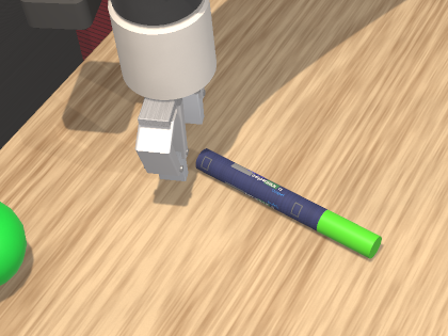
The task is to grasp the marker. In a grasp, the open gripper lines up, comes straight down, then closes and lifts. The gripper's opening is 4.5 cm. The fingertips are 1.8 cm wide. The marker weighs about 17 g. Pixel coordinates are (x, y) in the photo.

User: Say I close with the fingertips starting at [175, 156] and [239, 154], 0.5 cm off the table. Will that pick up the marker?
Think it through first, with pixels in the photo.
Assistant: Way in: clear.
The fingers overlap it by 1.1 cm from their tips.
They meet a corner or a slope.
That's too steep for friction to hold.
Answer: No
